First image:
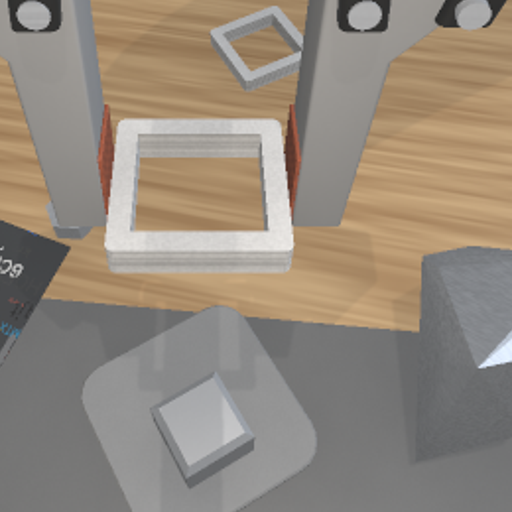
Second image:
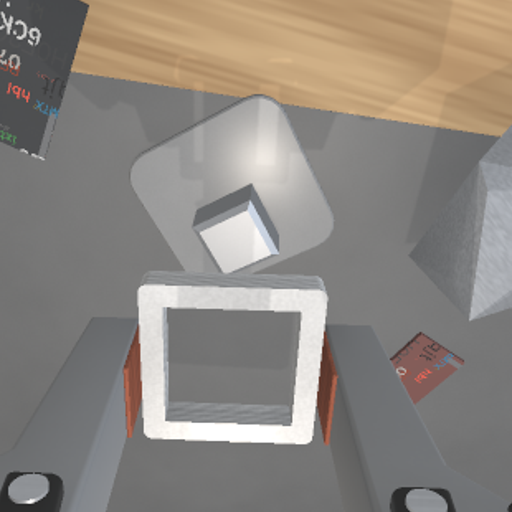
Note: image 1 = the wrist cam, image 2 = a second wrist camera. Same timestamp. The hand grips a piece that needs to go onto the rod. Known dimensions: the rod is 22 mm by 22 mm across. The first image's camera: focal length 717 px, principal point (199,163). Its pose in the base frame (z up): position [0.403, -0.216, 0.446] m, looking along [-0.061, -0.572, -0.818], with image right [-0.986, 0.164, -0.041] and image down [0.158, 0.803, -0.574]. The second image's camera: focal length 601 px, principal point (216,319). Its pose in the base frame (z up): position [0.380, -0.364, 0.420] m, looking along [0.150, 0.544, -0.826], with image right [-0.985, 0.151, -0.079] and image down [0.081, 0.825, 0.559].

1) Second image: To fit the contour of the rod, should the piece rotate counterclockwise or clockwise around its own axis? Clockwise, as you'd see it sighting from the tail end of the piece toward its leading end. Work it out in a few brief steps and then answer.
Across its leading end, its midline runs from (146,348) to (315,354)
Matched to the rod, that would run from (157,383) to (308,316)
So it's rolled about 29° clockwise
Final answer: Counterclockwise
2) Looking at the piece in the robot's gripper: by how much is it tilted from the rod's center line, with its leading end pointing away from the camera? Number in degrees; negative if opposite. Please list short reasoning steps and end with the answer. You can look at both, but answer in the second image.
Leading end at (230,351)
10 mm back along its center line: (229,377)
If it were straight, that would be at (227,383)
The difference has a component of 5.6 px towards the camera
At about 4.14 px/mm, that's 5.6 / 4.14 = 1.4 mm
Its tail end leans asin(1.4 / 10) = 8° that way, so its leading end points away from the camera
Final answer: 8
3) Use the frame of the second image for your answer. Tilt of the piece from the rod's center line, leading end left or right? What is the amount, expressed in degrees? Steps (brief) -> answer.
Leading end at (230,351)
10 mm back along its center line: (229,377)
If it were straight, that would be at (227,383)
The difference has a component of 1.7 px right
At about 5.38 px/mm, that's 1.7 / 5.38 = 0.3 mm
Its tail end leans asin(0.3 / 10) = 2° that way, so its leading end points left
Final answer: Left, 2°
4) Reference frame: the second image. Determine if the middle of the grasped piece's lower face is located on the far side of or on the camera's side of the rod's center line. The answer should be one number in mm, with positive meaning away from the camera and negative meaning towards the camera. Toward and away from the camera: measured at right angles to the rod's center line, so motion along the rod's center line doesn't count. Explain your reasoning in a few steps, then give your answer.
The second image: leading end at (230,351), rod at (235,243)
The first image: leading end at (199,202), rod at (201,420)
Let g be the gap along the axis, d the offset away from the second image's camera, and s the offset to the right in the second image
s ≈ 1.7 mm
In the second image it looks 21.4 mm out along the axis: 0.45 g + 0.89 d - 0.01 s = 21.4
In the first image it looks 40.7 mm out along the axis: 0.27 g - 0.94 d - 0.2 s = 40.7
Solving: g = 85.4 mm, d = -19.1 mm
Final answer: -19.1
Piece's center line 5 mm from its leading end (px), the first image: (199,186)
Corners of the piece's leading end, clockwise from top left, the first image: (121,142), (277,142), (291,273), (107,273)
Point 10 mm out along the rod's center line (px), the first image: (199,410)
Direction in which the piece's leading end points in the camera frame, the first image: [0.00, 0.68, 0.73]
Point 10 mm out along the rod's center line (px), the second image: (233,257)
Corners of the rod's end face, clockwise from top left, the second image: (199,232), (247,210), (271,254), (224,274)
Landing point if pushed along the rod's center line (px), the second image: (246,189)
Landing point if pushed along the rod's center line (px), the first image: (211,354)
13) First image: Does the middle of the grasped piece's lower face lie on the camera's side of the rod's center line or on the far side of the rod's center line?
Far side
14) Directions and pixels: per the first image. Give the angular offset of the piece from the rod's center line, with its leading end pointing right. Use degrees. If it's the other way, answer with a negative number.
-3
